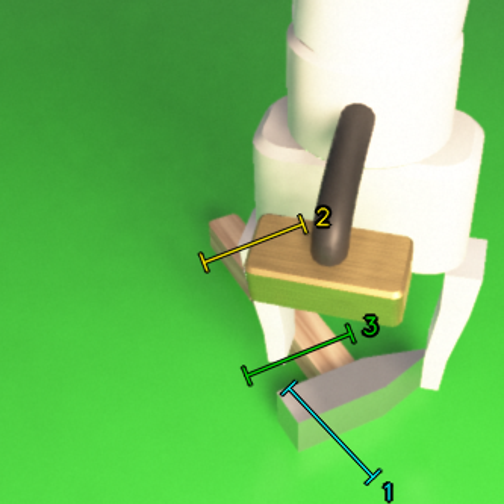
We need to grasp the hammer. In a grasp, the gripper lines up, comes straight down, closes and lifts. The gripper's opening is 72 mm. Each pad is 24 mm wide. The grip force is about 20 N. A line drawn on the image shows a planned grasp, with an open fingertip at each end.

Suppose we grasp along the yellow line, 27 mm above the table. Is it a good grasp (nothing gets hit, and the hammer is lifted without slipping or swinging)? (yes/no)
no
